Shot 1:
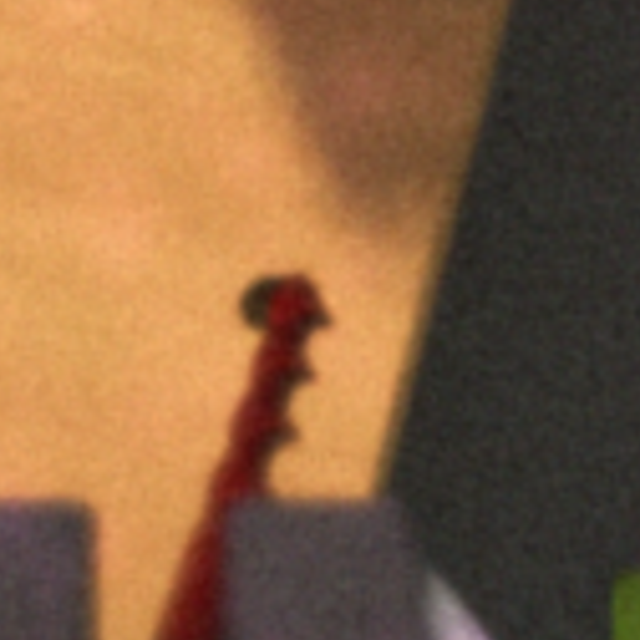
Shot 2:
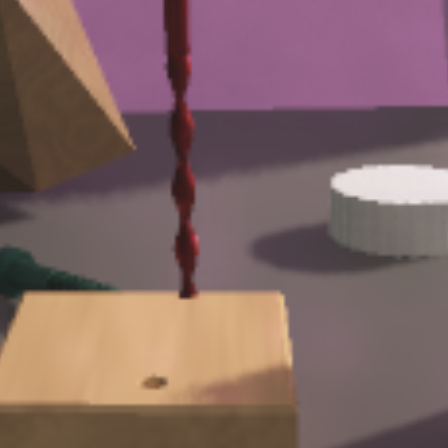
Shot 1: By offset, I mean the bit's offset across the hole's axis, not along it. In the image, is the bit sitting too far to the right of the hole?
Yes
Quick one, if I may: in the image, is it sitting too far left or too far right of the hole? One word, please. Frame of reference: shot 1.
right
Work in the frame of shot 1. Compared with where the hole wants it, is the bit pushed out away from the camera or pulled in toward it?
Pulled in
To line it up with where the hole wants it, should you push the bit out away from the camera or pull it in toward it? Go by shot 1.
Push out
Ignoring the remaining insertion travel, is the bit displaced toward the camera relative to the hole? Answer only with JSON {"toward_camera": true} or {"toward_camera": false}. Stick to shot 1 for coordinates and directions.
{"toward_camera": true}
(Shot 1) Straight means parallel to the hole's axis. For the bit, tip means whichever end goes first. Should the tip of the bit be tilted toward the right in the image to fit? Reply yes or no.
no
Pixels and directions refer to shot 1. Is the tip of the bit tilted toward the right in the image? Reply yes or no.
yes
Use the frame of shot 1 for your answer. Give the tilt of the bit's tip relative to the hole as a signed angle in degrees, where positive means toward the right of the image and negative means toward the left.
+5.3°
